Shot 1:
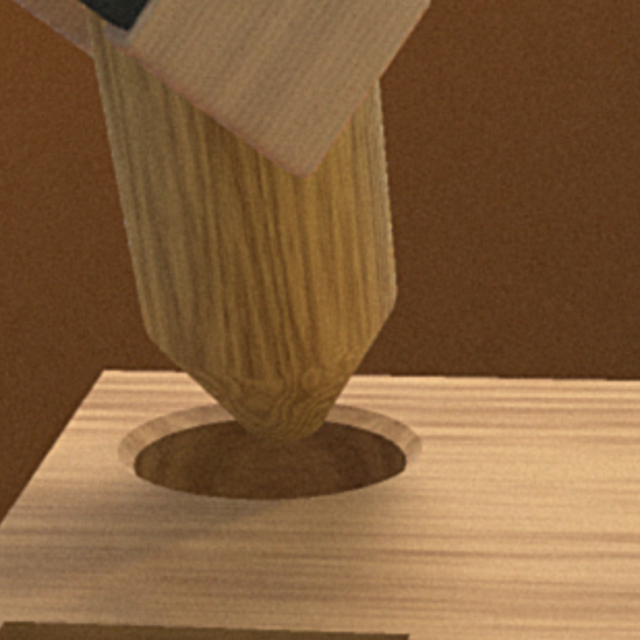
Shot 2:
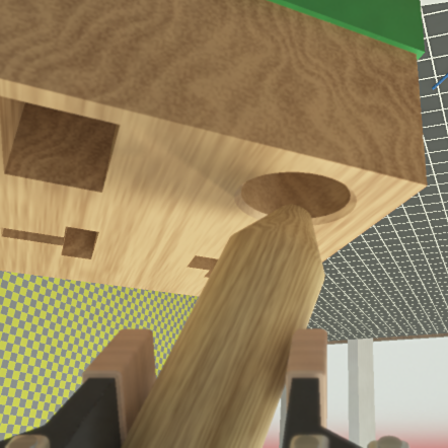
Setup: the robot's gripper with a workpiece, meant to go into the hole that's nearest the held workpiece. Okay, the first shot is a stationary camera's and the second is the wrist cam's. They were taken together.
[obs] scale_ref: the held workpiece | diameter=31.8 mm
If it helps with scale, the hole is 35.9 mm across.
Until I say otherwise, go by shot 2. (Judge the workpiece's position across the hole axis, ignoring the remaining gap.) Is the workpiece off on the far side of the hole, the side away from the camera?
Yes

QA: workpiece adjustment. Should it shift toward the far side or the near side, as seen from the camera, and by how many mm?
Near side, 2.2 mm

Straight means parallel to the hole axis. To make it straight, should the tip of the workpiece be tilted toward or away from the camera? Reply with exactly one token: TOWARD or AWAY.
TOWARD

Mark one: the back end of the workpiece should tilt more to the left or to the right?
right
